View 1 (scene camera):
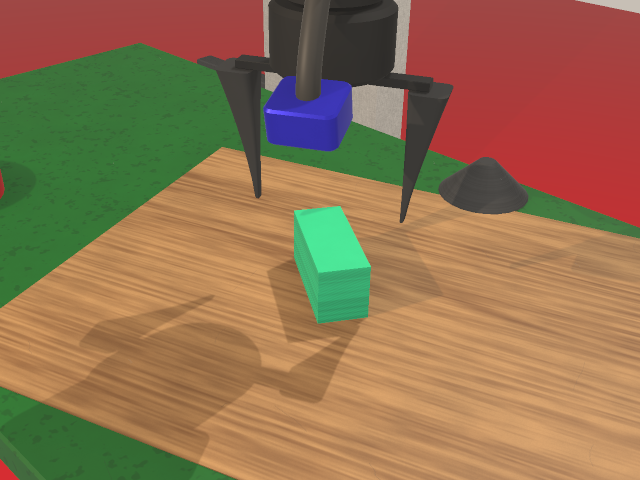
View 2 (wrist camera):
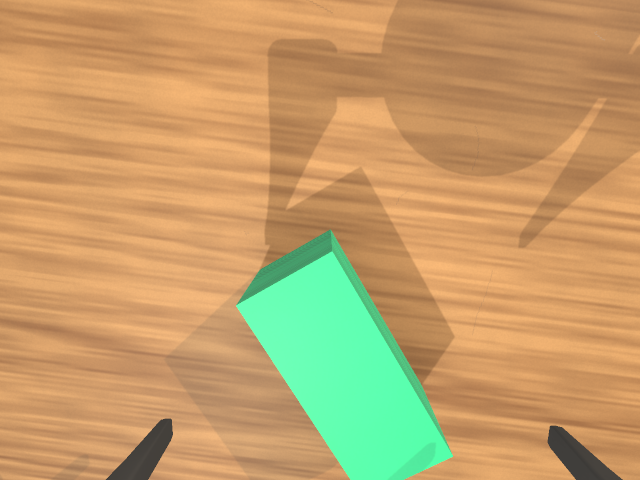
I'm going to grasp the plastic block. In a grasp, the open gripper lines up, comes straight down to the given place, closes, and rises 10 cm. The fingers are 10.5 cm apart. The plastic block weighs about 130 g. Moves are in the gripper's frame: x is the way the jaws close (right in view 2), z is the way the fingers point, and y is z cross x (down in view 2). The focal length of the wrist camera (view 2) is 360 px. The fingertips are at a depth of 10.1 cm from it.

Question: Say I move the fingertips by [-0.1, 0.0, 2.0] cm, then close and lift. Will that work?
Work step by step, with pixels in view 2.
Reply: Open fingertips: [194, 383] and [508, 388]
Their height above the table: 4.8 cm
Way in: clear.
Between the pads: nothing. They close 0.4 cm short of it.
Answer: No

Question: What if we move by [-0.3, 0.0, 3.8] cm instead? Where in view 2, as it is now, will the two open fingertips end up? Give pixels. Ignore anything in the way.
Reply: [205, 357] and [478, 361]

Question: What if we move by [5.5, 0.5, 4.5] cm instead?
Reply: [355, 362] and [618, 366]

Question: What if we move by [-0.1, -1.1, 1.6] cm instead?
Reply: [188, 361] and [519, 366]

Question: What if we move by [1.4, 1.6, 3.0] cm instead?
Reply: [246, 408] and [532, 413]
